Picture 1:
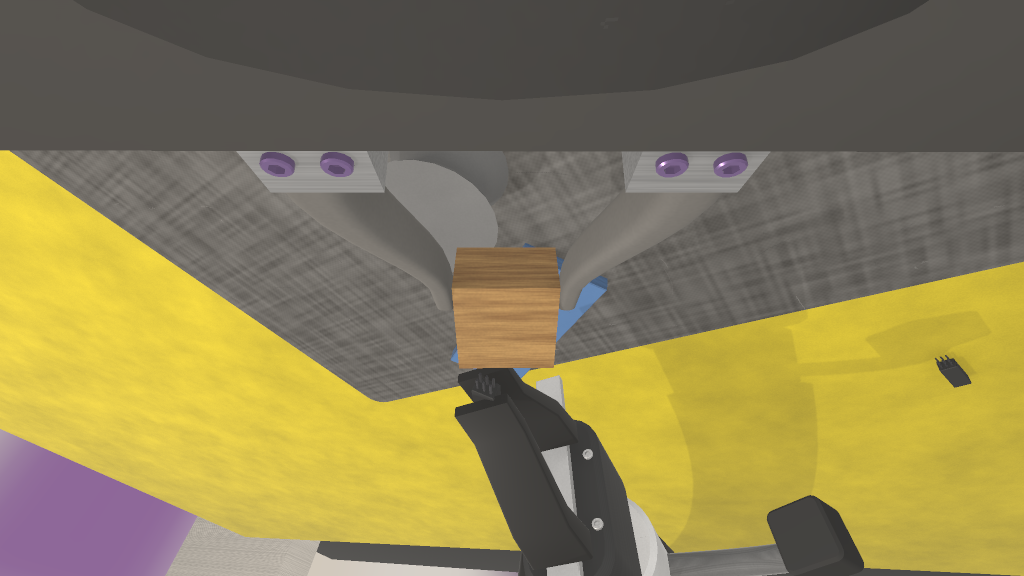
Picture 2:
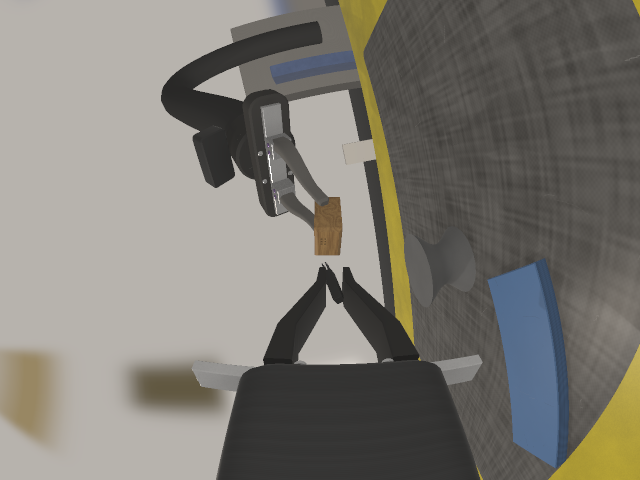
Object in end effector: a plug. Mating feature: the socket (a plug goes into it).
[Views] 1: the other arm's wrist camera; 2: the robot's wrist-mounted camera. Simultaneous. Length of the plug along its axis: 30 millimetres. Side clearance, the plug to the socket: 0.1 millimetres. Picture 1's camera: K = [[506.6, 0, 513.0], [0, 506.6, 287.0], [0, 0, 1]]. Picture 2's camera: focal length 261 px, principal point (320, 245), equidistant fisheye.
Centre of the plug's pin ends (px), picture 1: (485, 379)
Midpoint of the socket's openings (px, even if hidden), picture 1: (515, 357)
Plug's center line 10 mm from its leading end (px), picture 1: (486, 390)
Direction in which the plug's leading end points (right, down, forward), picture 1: [0.01, -0.54, -0.84]
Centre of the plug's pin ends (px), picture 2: (325, 264)
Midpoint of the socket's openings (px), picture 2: (323, 241)
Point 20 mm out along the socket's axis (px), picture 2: (323, 264)
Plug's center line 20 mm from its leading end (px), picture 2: (334, 287)
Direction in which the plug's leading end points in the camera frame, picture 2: [-0.30, -0.72, 0.63]
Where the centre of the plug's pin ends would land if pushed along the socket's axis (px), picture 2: (324, 251)
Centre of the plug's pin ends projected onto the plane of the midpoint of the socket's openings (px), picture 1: (484, 355)

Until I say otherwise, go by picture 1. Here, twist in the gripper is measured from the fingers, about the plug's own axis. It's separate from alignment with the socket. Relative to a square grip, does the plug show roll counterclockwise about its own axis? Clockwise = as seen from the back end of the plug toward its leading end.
Yes

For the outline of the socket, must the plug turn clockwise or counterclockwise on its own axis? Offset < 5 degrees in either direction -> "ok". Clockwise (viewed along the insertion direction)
Clockwise

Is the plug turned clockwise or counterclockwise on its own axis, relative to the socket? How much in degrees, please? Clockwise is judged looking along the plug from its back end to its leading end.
24 degrees counterclockwise

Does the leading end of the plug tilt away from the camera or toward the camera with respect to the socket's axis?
Toward

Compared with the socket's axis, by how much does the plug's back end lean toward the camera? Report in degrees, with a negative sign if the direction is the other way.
-17

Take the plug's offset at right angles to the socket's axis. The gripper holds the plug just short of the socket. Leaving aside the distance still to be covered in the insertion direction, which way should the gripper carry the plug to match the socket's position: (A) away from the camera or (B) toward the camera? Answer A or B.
B

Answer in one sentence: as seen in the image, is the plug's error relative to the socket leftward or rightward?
Its error is leftward.

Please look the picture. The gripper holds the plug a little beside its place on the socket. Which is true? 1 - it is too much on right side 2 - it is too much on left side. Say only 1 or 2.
2
